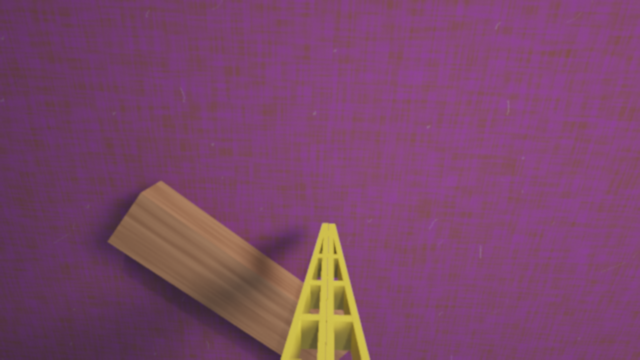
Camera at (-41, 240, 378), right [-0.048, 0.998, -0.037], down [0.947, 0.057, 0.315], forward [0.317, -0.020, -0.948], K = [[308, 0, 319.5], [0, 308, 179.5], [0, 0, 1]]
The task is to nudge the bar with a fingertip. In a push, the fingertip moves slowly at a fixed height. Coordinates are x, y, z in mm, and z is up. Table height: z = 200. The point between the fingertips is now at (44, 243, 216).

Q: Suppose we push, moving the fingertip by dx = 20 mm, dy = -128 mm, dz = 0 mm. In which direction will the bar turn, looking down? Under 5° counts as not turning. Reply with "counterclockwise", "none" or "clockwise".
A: counterclockwise

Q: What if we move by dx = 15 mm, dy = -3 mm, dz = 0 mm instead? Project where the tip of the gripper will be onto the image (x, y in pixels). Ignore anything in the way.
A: (321, 253)

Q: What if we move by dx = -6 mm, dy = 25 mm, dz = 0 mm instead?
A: (371, 224)

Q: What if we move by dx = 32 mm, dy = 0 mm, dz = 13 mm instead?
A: (325, 290)
